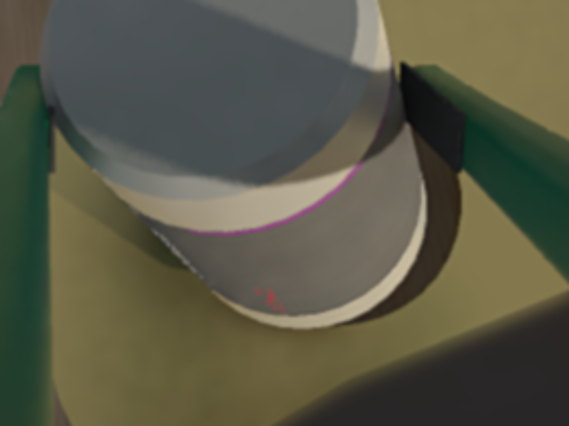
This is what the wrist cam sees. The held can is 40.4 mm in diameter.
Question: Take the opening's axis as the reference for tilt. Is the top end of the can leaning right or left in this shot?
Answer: Left.
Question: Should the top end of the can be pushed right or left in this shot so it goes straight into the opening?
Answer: Right.
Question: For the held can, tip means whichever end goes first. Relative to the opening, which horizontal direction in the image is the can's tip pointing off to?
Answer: Right
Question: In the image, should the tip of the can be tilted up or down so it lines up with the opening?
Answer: up
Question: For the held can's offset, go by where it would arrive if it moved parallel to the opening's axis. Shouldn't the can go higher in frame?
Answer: Yes
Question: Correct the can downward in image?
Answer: No
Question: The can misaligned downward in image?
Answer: Yes
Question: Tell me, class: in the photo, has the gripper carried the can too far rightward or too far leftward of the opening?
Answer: It has carried it too far leftward.
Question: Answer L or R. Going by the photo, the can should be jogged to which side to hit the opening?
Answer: R
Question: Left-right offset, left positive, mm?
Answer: 5.0 mm
